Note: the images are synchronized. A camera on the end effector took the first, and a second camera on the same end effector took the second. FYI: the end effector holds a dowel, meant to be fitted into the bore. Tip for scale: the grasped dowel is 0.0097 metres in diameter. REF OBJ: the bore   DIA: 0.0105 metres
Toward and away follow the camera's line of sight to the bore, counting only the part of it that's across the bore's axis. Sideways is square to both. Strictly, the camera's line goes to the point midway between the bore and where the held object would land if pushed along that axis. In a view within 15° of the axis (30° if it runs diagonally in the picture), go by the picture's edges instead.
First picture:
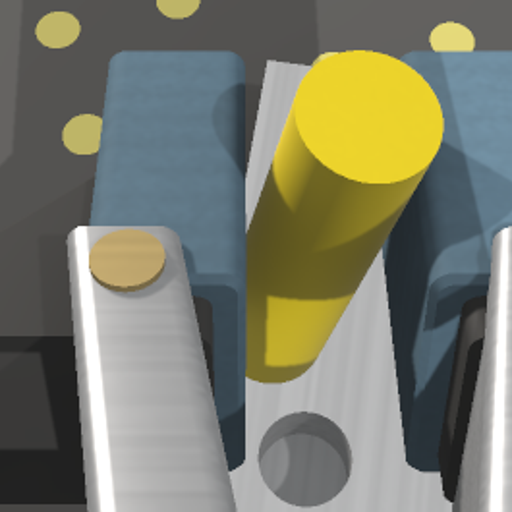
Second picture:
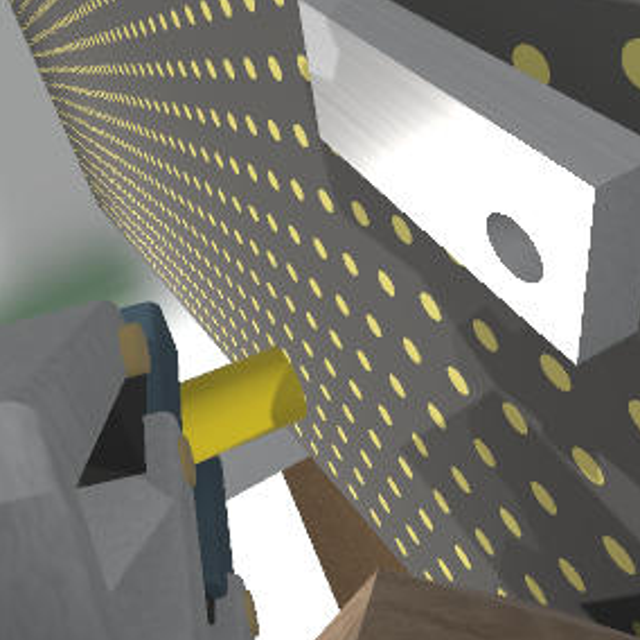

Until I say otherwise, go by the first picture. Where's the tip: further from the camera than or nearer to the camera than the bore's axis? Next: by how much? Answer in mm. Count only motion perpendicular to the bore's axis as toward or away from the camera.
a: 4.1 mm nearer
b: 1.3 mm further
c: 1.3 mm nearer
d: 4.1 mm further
b
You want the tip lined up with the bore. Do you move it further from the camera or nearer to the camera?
Nearer
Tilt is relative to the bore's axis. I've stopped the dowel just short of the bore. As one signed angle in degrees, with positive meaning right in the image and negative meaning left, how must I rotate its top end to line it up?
-8°
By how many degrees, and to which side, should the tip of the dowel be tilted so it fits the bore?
8° to the right
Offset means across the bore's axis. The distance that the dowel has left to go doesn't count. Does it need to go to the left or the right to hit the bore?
right
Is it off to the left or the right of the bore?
left
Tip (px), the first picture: [269, 330]
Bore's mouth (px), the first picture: [305, 458]
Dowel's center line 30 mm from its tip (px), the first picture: [338, 182]
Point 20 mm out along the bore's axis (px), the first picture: [313, 402]
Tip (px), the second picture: [287, 382]
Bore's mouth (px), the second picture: [513, 248]
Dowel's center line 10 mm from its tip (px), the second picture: [218, 410]
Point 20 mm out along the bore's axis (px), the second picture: [385, 314]
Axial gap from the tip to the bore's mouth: 34.7 mm
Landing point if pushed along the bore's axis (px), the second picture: [506, 267]
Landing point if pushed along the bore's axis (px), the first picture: [263, 441]
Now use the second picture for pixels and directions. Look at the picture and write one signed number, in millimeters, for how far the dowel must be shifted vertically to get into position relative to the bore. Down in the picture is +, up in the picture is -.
-1.8 mm
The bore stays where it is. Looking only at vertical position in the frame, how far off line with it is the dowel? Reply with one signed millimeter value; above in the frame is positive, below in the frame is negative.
-1.8 mm
